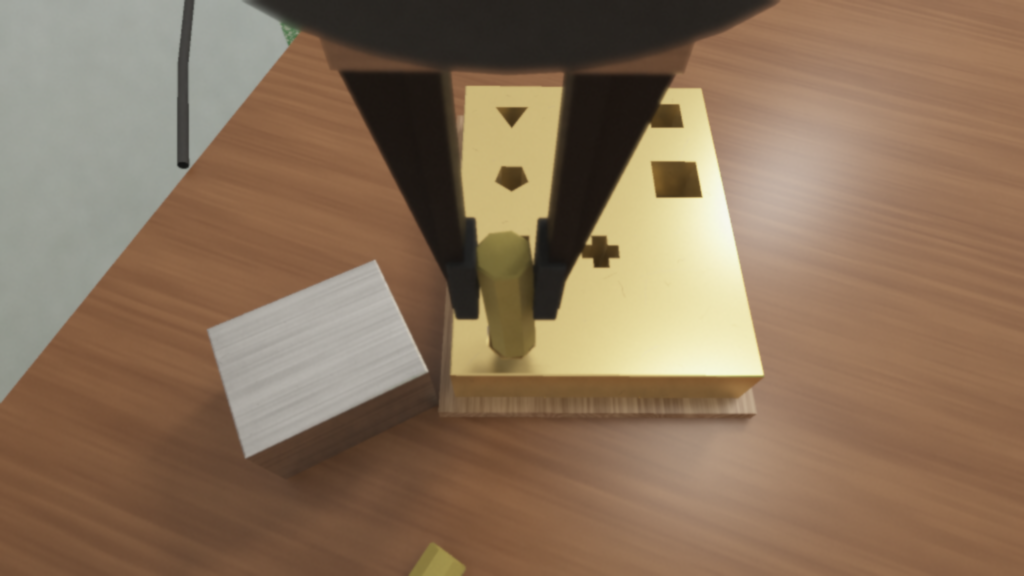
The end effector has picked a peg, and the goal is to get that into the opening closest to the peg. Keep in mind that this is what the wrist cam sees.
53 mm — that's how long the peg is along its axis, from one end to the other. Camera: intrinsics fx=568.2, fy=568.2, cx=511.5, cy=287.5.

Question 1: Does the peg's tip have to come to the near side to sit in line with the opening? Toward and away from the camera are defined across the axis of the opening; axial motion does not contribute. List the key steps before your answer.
Tip at (513, 337), opening at (511, 336)
Gap along the axis ≈ 11.7 mm
Pushed straight in, it lands at (512, 350)
Its miss has a component of 14.7 px to the near side
Scale that way ≈ 2.66 px/mm
Offset = 14.7 / 2.66 = 5.5 mm
So: no

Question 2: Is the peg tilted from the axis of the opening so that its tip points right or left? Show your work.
Tip at (513, 337)
50 mm back along its center line: (503, 259)
If it were straight, that would be at (516, 259)
The difference has a component of 13.0 px left
At about 4.0 px/mm, that's 13.0 / 4.0 = 3.2 mm
Its tail end leans asin(3.2 / 50) = 4° that way, so its tip points right
So: right
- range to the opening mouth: 20.0 cm
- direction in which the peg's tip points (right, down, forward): [0.05, 0.47, 0.88]
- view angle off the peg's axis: 23 degrees
